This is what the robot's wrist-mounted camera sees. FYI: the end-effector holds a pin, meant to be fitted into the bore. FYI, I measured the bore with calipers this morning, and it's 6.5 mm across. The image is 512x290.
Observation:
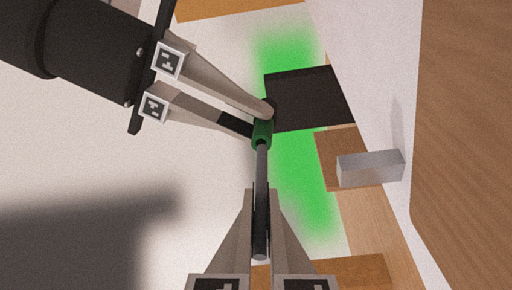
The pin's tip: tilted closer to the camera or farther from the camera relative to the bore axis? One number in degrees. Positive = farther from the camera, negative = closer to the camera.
-15
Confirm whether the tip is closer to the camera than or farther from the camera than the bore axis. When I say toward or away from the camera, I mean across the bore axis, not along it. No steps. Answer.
closer
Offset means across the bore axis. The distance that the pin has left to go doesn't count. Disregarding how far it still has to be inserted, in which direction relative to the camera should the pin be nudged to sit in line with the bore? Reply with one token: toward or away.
away
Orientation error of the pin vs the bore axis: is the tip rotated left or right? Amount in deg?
5° left
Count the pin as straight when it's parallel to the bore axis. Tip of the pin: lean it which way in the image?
Right
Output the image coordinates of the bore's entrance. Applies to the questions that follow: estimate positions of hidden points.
(261, 143)
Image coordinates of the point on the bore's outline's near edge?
(261, 138)
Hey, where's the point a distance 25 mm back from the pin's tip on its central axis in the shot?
(261, 185)
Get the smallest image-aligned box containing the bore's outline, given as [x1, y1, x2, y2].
[255, 138, 266, 148]
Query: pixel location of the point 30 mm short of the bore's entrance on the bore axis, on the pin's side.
(256, 173)
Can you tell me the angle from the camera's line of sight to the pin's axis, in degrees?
46
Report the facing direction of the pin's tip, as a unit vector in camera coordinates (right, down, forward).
[0.03, -0.71, 0.70]
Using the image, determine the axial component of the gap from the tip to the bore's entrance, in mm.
13
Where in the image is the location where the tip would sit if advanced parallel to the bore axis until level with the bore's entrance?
(264, 136)
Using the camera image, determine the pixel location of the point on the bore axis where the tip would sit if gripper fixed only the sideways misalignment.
(259, 155)
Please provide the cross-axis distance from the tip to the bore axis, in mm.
5
